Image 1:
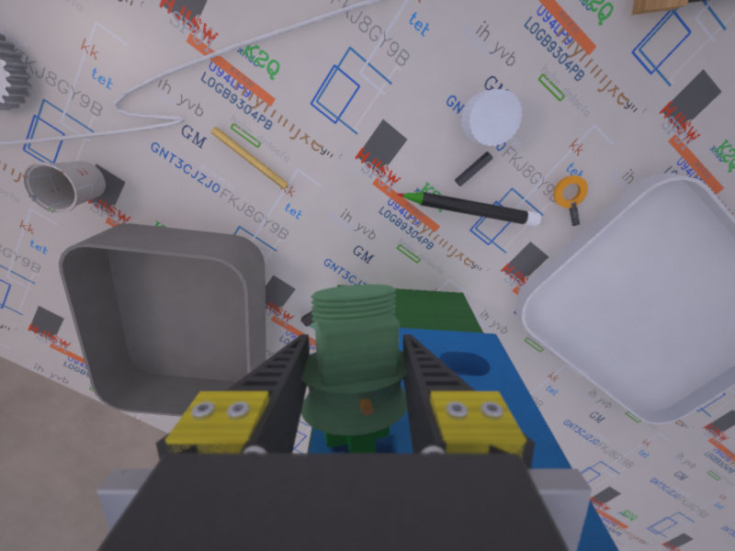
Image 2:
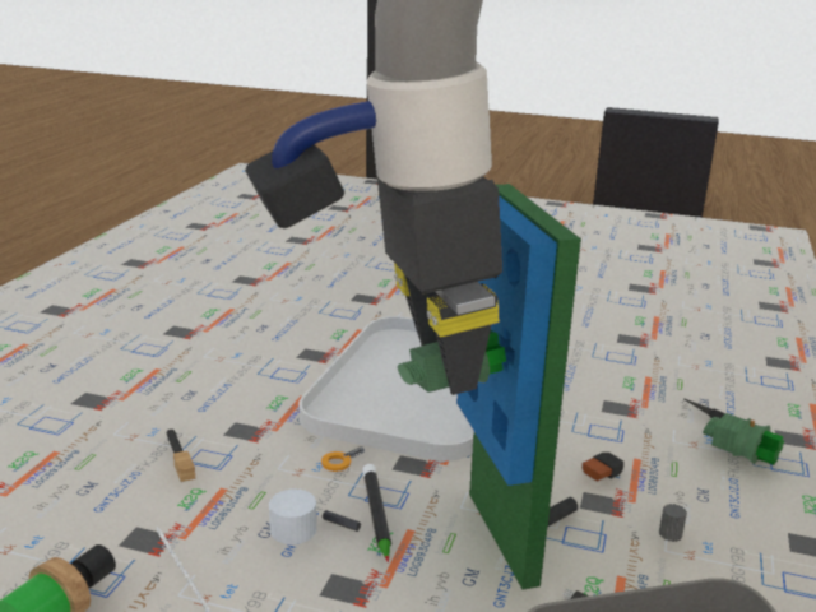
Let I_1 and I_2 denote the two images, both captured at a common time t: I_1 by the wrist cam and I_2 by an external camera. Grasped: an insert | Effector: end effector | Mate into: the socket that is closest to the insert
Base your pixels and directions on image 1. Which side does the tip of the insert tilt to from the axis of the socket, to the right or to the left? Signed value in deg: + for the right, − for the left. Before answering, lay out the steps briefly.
Tip at [356, 434]
50 mm back along its center line: [354, 320]
If it were straight, that would be at [364, 330]
The difference has a component of 10.7 px to the left
At about 2.85 px/mm, that's 10.7 / 2.85 = 3.8 mm
Its back end leans asin(3.8 / 50) = 4° that way, so its tip points to the right
Answer: 4
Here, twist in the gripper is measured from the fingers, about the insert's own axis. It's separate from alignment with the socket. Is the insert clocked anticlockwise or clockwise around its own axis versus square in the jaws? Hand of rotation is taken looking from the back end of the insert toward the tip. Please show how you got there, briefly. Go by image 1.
Across its tip, its midline runs from [326, 439] to [384, 429]
Square in the fingers, that would run from [326, 434] to [385, 434]
So it's rolled about 14° anticlockwise
Answer: anticlockwise
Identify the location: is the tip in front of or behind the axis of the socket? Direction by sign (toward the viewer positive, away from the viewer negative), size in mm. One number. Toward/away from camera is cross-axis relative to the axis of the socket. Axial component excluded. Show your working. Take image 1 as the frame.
Image 1: tip at [356, 434], socket at [364, 441]
Image 2: tip at [497, 349], socket at [505, 349]
Let g be the gap along the axis, d the offset away from image 1's camera, and s the offset to the right in image 1
s ≈ -3.5 mm
In image 1 it looks 2.4 mm out along the axis: 0.64 g + 0.77 d + 0.01 s = 2.4
In image 2 it looks 5.0 mm out along the axis: 0.93 g + 0.18 d + 0.3 s = 5.0
Solving: g = 7.0 mm, d = -2.7 mm
Answer: 2.7
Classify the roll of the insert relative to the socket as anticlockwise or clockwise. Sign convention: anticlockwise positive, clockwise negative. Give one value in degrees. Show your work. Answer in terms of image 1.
Across its tip, its midline runs from [326, 439] to [384, 429]
Matched to the socket, that would run from [326, 434] to [385, 434]
So it's rolled about 14° anticlockwise
Answer: 14
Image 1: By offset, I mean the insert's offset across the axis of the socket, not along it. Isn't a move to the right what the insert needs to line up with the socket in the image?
Yes
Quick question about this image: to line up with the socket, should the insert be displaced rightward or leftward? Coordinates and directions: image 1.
It should be displaced rightward.
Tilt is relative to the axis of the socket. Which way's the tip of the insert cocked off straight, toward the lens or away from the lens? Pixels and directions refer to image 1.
Toward
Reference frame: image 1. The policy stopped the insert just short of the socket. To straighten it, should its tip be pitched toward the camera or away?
Its tip should be pitched away from the camera.
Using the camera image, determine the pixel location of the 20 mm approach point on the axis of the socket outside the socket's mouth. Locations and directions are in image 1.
[367, 405]
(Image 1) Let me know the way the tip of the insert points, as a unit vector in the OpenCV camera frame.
[0.00, 0.95, 0.31]
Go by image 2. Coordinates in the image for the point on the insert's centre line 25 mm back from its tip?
[460, 359]
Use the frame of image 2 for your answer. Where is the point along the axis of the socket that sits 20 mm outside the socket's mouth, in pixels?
[475, 352]
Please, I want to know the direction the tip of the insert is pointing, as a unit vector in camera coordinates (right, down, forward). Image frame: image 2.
[0.94, -0.23, 0.27]
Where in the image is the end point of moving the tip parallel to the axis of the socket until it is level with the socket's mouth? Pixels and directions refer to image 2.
[508, 348]
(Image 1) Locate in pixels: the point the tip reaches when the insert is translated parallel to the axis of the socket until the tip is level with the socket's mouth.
[355, 446]
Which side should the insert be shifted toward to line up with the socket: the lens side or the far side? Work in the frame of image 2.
the far side
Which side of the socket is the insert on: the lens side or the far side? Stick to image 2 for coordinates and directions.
the lens side
